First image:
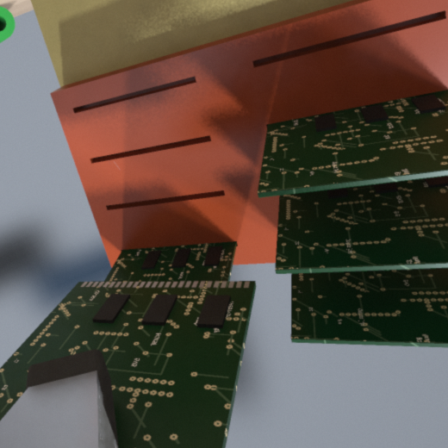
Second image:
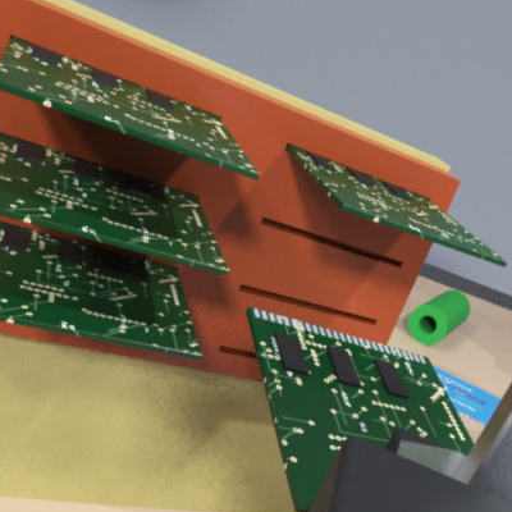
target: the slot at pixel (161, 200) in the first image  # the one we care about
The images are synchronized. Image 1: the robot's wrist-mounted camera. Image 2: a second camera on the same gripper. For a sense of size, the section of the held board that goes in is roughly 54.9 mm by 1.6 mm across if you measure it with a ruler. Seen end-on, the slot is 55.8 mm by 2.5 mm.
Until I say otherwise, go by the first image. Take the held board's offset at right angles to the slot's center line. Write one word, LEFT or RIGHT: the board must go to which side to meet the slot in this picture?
LEFT
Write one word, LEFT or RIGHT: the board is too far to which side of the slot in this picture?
RIGHT
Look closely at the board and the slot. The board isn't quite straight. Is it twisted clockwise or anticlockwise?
clockwise
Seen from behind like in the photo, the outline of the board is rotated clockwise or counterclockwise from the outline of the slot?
clockwise
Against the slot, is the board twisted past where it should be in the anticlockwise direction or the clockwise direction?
clockwise
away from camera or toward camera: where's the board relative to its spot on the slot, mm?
toward camera, 14.8 mm
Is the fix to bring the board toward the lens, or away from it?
Away from the lens, 14.8 mm.
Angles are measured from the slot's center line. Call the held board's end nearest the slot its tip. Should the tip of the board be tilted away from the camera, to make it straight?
No
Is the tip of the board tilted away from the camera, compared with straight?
Yes
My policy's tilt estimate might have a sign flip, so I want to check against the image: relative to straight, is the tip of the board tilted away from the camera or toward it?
The tip is tilted away from the camera.
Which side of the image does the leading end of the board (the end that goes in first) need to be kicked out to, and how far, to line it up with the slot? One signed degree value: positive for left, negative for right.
5°
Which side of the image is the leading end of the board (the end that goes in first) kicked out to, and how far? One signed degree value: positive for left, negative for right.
-5°
